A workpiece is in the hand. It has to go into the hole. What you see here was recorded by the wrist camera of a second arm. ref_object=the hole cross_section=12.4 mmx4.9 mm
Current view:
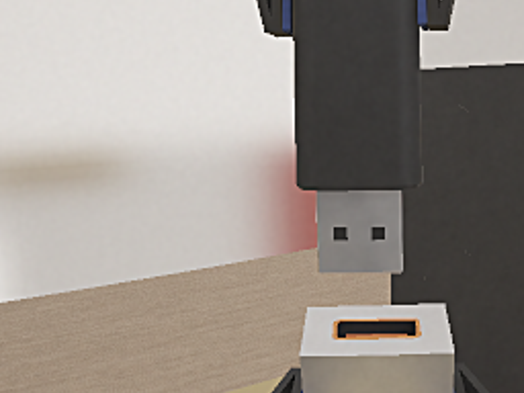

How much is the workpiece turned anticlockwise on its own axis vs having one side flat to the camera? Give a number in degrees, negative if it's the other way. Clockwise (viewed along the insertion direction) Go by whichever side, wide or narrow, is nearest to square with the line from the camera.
-3.9
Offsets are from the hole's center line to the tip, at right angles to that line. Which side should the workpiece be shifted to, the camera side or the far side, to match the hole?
The far side, 4 mm.
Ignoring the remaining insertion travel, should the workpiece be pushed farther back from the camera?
Yes.
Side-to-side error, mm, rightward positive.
-2 mm
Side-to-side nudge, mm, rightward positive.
2 mm
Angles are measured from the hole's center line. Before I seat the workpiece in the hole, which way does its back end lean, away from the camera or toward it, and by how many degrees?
Away from the camera, by 13.7 degrees.
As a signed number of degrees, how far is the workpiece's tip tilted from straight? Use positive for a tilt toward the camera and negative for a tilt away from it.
+13.7°
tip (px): [361, 270]
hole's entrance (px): [376, 328]
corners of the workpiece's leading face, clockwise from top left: [321, 267], [402, 266], [402, 273], [317, 273]
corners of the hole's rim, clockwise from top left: [337, 322], [415, 320], [417, 335], [336, 337]
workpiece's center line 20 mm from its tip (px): [358, 131]
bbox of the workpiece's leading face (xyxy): [317, 266, 402, 273]
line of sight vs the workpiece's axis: 78.1°
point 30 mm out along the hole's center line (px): [371, 143]
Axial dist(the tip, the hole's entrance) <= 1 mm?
no
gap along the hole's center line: 12 mm
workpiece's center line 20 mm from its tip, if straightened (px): [356, 135]
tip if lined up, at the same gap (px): [374, 258]
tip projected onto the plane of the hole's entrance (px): [363, 342]
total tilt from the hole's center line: 13.7°
